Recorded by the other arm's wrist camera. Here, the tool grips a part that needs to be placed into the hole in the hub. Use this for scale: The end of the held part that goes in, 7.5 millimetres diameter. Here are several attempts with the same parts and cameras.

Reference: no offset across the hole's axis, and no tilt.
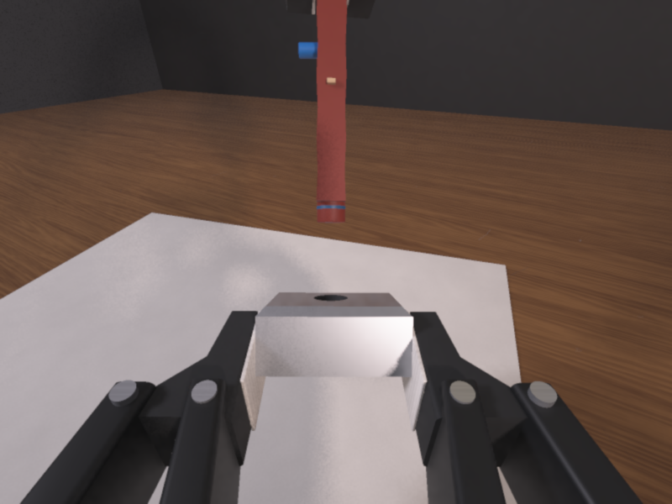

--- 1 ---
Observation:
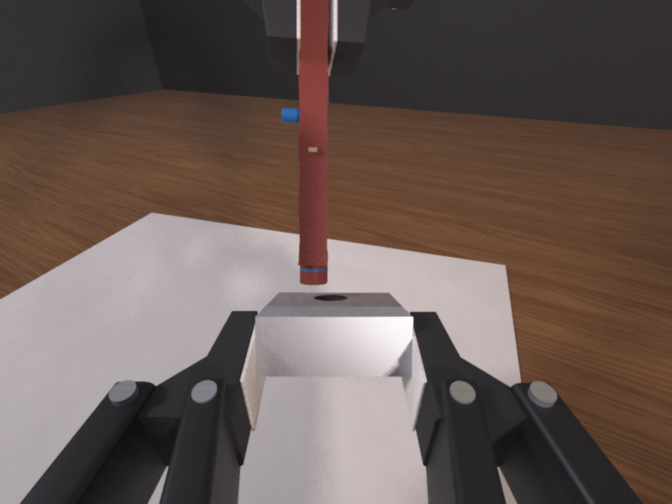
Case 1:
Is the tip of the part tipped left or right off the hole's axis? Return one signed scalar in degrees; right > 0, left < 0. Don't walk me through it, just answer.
0
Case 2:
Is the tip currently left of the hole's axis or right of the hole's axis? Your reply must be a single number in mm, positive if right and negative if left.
-4.6
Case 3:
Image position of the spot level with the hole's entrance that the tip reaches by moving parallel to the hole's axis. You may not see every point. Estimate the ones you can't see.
(313, 296)
